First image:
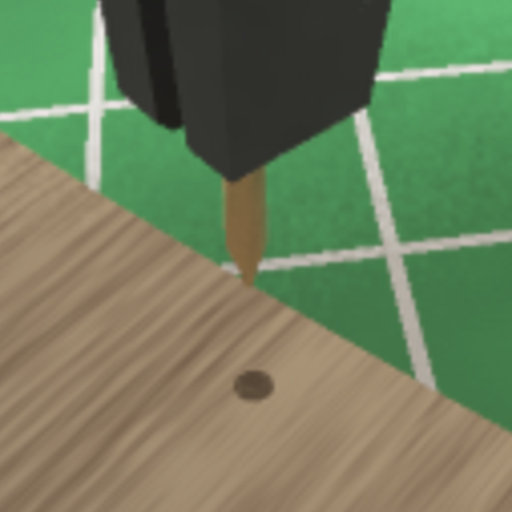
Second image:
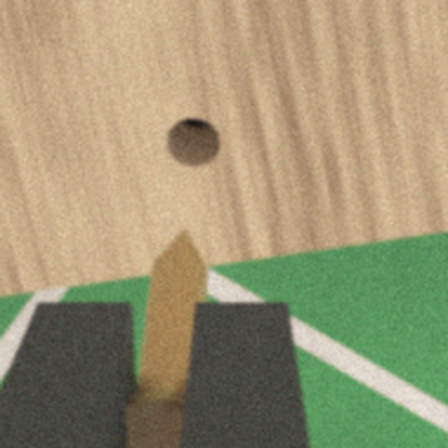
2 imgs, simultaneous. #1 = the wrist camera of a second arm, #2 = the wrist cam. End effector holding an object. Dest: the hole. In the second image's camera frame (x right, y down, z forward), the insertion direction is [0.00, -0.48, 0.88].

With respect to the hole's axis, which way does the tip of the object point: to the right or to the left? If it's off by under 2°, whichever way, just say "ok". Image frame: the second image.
ok

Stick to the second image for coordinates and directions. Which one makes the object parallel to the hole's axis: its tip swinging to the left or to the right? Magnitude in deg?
0°

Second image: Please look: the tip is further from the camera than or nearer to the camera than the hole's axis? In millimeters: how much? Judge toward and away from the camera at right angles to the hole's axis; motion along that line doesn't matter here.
0.0 mm

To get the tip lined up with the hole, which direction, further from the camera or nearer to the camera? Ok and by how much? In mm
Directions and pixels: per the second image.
0.0 mm
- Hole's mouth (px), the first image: (254, 385)
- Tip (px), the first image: (248, 286)
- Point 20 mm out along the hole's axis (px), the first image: (246, 255)
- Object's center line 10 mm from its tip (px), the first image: (245, 213)
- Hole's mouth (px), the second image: (193, 142)
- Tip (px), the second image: (184, 233)
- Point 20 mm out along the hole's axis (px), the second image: (181, 261)
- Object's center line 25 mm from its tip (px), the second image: (165, 413)
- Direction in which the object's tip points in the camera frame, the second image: [0.00, -0.48, 0.88]
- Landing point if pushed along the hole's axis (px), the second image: (193, 143)
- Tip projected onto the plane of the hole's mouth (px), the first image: (254, 385)

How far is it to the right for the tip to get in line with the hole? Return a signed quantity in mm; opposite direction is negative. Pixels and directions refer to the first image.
0.0
